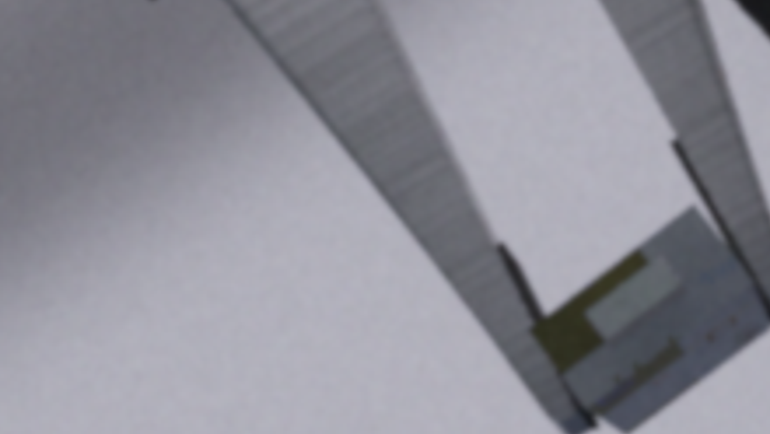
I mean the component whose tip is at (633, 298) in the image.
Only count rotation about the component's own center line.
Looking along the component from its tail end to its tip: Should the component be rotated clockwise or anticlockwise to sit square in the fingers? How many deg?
7 deg anticlockwise
